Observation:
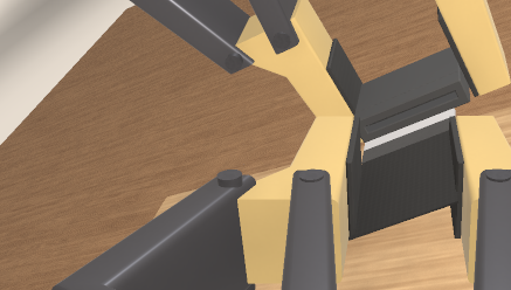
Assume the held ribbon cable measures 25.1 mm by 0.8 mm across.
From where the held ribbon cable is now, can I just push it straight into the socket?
Yes. It's lined up and straight, so guide it straight in.
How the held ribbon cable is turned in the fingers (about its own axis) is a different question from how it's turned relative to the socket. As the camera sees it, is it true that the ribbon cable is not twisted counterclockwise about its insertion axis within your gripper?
No
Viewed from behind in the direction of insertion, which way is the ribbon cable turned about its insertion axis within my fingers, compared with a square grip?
Anticlockwise
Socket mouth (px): [410, 112]
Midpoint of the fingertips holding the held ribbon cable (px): [404, 151]
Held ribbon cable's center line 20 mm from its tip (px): [406, 169]
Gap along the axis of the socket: 8 mm
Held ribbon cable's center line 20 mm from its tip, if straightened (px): [406, 169]
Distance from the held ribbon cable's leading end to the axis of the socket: 0 mm
